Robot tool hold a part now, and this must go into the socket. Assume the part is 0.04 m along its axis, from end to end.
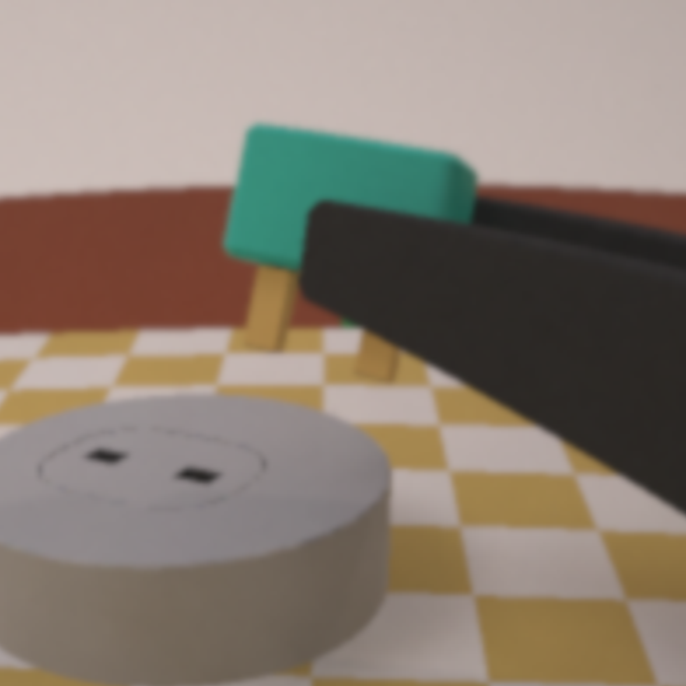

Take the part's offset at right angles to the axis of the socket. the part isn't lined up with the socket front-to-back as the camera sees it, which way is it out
forward, toward the camera

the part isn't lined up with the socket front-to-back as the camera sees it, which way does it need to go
back, away from the camera

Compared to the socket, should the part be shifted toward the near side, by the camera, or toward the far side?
Toward the far side, 16.4 mm.

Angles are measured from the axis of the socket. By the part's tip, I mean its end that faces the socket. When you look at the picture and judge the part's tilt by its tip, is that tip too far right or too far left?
The tip is too far left.

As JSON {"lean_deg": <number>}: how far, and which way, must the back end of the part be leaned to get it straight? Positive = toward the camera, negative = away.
{"lean_deg": 14}

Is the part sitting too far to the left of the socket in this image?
No

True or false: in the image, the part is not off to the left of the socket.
True
